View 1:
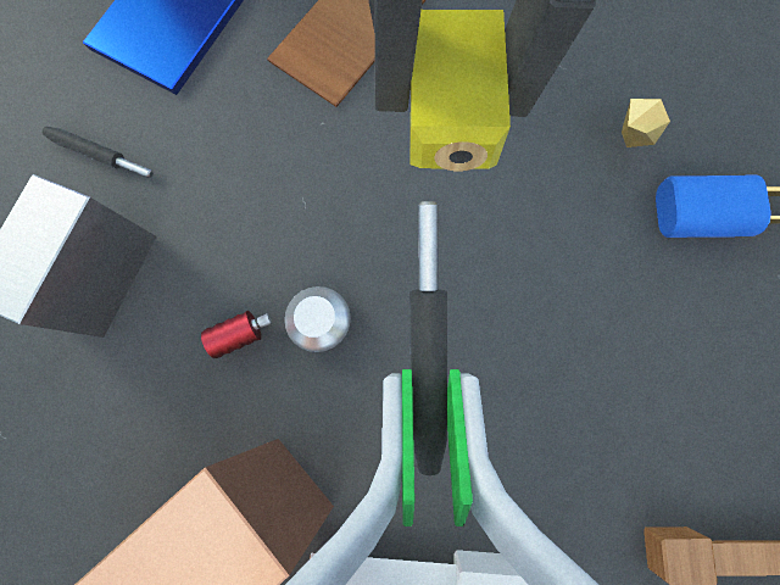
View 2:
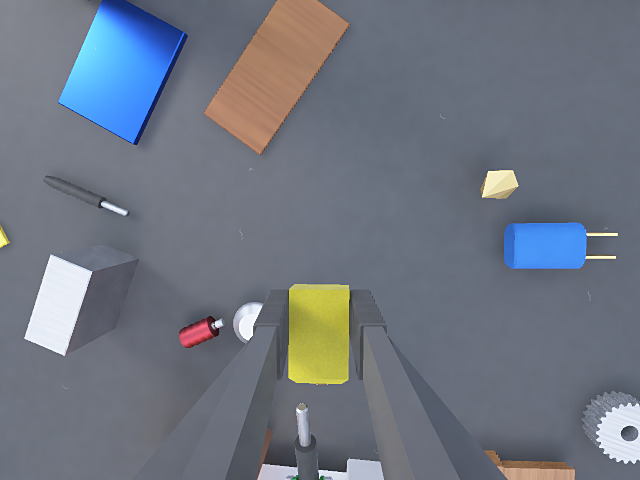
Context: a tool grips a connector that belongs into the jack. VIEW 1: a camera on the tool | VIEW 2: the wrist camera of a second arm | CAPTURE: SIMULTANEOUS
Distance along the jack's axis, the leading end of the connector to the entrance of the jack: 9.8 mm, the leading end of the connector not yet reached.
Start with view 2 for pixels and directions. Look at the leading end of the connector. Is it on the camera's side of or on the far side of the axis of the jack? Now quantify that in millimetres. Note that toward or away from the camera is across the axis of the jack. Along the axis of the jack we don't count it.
1 mm to the far side
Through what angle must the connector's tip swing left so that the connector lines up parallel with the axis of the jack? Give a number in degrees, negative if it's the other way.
-4
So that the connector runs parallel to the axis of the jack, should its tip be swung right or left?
Right
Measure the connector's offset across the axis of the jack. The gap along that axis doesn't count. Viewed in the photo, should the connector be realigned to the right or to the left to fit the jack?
Right
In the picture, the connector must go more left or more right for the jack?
More right
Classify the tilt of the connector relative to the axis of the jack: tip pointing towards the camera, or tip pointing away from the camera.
Towards
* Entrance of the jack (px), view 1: (460, 157)
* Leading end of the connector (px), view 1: (427, 201)
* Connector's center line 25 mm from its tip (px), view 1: (428, 325)
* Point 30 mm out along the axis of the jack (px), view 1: (464, 301)
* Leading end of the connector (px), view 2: (301, 406)
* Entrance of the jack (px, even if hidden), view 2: (322, 378)
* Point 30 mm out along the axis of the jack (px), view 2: (321, 469)
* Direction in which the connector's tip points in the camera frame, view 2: [-0.05, -0.89, -0.46]
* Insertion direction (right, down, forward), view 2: [0.01, -1.00, -0.01]
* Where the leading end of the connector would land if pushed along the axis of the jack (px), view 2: (302, 377)
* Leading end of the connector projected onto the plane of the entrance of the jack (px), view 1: (427, 157)
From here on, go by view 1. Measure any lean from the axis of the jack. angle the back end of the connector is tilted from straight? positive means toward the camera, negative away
-27°
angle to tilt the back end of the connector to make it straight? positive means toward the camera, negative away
+27°
